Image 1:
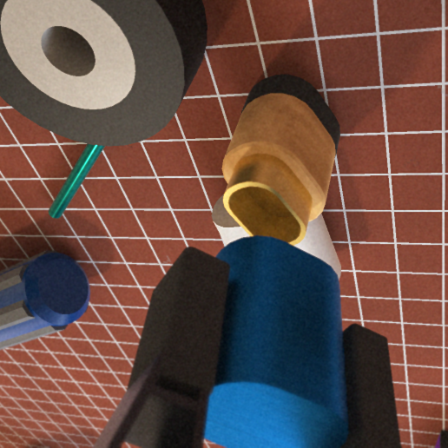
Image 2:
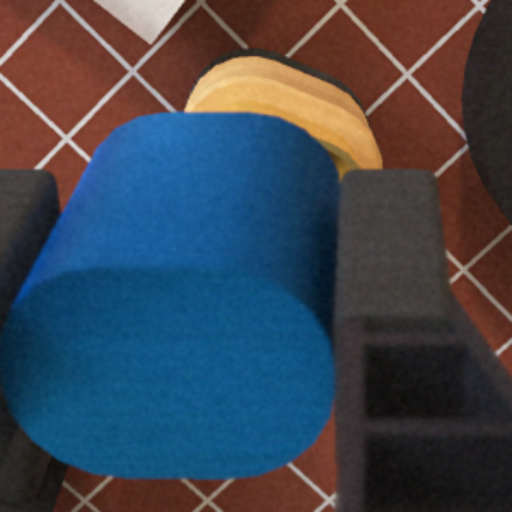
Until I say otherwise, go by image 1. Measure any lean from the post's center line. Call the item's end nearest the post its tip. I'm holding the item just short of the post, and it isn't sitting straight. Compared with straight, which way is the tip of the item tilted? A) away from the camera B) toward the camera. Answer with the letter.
A
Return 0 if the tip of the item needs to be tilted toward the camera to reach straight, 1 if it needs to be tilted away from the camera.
0
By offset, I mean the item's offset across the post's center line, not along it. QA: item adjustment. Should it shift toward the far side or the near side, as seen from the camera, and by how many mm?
Near side, 4 mm
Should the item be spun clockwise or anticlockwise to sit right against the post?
clockwise
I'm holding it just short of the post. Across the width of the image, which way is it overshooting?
To the right.
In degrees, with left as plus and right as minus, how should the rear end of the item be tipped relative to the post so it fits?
+8°
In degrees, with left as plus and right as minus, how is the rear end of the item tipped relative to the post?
-8°
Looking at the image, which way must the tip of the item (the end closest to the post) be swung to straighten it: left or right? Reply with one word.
right
